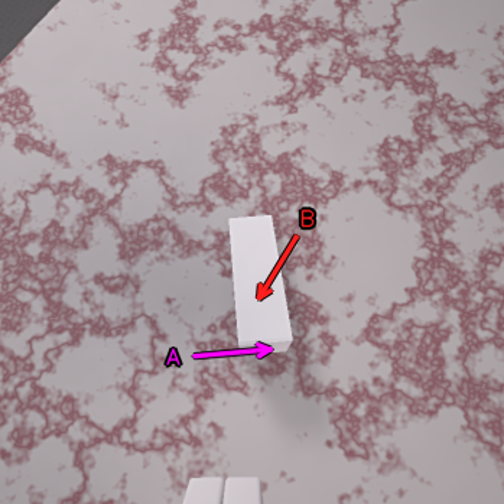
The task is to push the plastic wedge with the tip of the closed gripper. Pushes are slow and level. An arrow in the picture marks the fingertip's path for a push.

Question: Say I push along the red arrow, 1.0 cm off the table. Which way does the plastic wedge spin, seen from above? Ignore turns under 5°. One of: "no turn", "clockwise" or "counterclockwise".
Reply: counterclockwise
